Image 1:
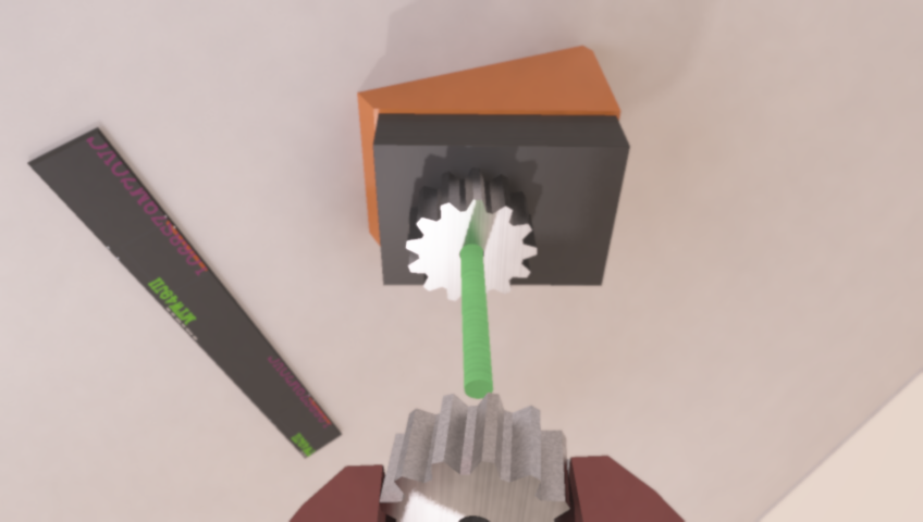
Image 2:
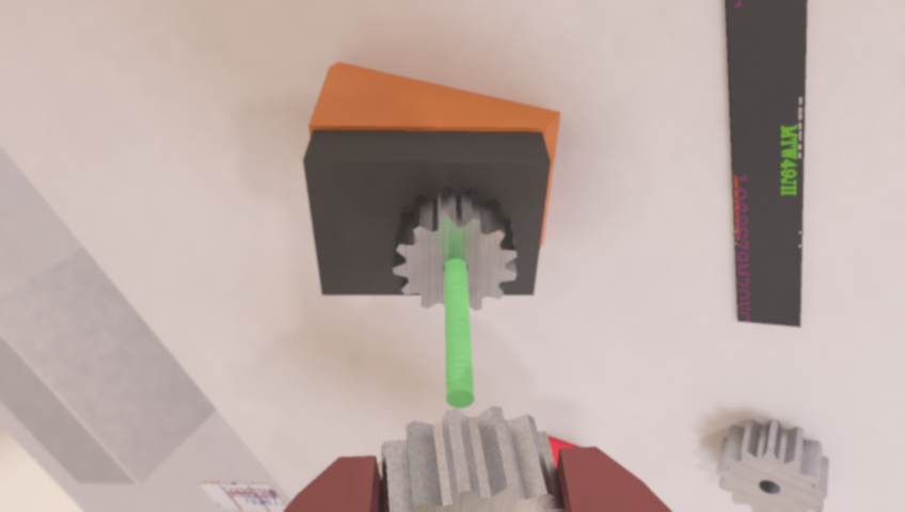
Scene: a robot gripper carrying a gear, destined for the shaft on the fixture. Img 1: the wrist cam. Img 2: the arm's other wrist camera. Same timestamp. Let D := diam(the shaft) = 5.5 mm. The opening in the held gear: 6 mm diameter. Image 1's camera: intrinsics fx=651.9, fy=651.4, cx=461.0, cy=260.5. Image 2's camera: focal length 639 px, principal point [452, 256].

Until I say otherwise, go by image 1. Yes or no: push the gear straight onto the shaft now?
No. Tilt the gear's back end 6° right and 7° to the far side, pivoting on its leading end. Shift the gear 2 mm to the near side. Then guide it straight on.
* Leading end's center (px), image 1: [481, 457]
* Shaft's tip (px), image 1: [478, 389]
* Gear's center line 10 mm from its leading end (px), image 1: [477, 507]
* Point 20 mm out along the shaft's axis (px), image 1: [483, 485]
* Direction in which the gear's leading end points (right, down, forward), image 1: [0.10, -0.53, 0.84]
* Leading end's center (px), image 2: [462, 454]
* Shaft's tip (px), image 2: [460, 399]
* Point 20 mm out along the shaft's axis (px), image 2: [463, 491]
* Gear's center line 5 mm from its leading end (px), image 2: [467, 481]
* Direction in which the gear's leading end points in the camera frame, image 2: [-0.13, -0.69, 0.71]
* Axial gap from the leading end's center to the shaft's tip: 14 mm
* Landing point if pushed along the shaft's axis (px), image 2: [460, 394]
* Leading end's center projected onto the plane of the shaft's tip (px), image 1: [478, 394]

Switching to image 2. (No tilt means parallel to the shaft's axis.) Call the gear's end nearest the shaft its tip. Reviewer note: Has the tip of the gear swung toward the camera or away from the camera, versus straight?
The tip has swung 7° toward the camera.

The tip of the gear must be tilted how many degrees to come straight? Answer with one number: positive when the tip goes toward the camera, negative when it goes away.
-7°
